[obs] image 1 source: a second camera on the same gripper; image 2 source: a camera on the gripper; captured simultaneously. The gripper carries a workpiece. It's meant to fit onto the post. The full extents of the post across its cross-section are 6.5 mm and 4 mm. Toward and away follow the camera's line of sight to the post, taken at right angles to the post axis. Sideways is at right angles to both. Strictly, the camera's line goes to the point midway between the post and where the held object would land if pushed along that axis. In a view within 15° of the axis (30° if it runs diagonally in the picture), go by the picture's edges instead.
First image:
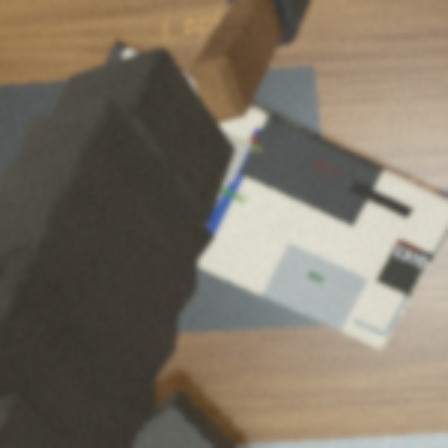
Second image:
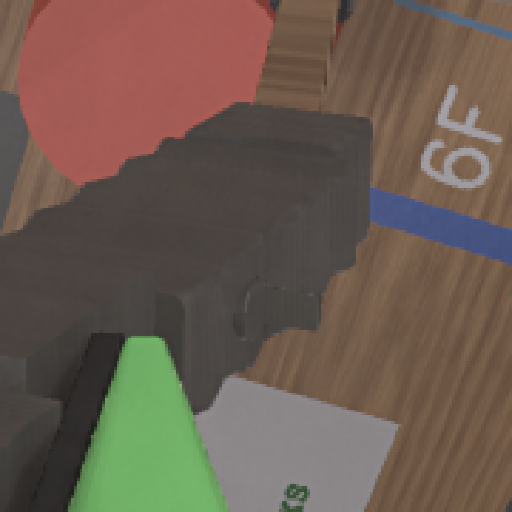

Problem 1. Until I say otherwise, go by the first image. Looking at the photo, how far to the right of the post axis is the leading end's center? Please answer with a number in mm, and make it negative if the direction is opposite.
-4.1
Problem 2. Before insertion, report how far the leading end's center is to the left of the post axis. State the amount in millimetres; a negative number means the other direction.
4.1
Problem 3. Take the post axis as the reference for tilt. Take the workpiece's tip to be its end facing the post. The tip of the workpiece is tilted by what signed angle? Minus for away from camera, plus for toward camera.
+21°
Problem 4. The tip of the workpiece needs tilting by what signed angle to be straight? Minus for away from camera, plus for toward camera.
-21°
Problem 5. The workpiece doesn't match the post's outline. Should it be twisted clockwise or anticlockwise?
clockwise
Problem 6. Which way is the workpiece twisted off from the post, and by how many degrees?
Counterclockwise, 7°
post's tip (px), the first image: (216, 94)
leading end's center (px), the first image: (154, 113)
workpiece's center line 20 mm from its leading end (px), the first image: (83, 273)
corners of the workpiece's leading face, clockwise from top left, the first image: (65, 75), (165, 42), (239, 150), (143, 177)
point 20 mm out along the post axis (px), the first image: (176, 167)
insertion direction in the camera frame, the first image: [0.00, -0.30, 0.95]
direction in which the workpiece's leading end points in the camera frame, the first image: [0.11, -0.62, 0.78]
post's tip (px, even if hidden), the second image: (281, 139)
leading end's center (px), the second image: (300, 168)
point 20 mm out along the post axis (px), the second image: (254, 267)
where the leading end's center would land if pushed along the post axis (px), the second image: (311, 110)
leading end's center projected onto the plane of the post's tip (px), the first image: (175, 80)
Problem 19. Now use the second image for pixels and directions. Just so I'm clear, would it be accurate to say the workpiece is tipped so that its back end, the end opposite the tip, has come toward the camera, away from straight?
Yes
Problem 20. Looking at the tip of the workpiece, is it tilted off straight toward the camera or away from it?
Away
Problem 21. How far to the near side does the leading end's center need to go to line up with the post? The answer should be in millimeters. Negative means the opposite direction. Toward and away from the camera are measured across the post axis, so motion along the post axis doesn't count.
-3.6
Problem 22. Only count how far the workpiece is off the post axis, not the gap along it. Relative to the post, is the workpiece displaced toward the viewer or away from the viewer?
Toward the viewer
